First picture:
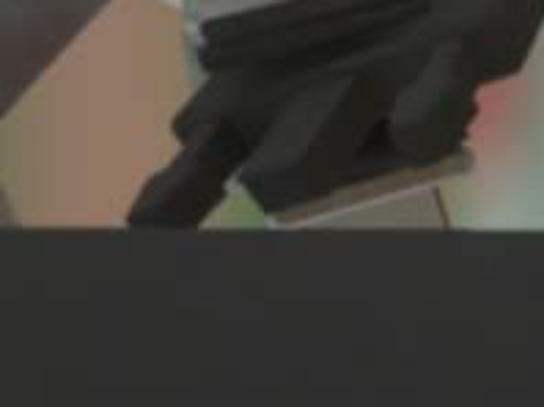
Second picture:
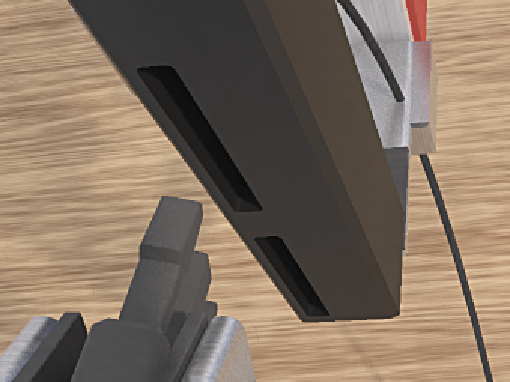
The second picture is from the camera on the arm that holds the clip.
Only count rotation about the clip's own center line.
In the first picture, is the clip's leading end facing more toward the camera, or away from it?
toward
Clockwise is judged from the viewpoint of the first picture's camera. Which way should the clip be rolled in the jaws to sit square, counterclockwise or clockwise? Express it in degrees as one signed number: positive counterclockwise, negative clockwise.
-13
